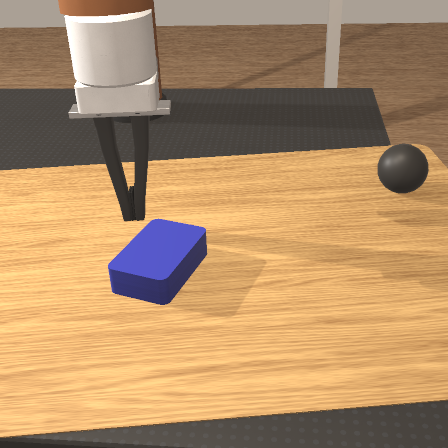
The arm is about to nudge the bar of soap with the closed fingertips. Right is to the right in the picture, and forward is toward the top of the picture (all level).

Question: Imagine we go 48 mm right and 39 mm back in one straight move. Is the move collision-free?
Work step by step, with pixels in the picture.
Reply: Path of the gripper's tip: [134, 217] to [180, 236]
Height above the table: 12 mm to 12 mm
After 32 mm, a finger hits the bar of soap at [158, 222].
Answer: No.
